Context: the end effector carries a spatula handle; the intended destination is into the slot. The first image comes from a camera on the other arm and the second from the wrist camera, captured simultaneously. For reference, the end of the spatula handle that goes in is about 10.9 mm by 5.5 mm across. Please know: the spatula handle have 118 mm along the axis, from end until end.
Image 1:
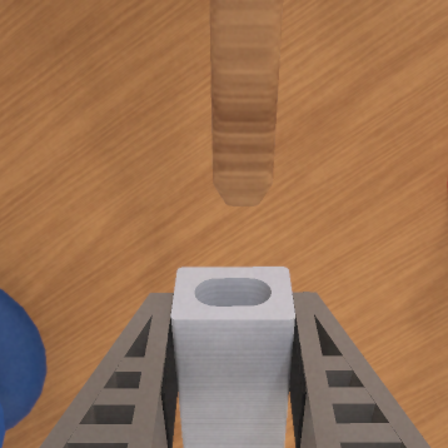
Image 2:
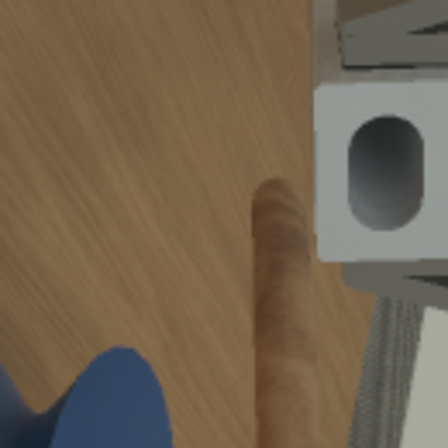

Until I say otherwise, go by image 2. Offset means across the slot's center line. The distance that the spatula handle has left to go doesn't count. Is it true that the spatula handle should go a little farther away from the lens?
Yes

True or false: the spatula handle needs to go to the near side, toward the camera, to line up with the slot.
False

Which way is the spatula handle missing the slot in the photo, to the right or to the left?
It's missing it to the left.
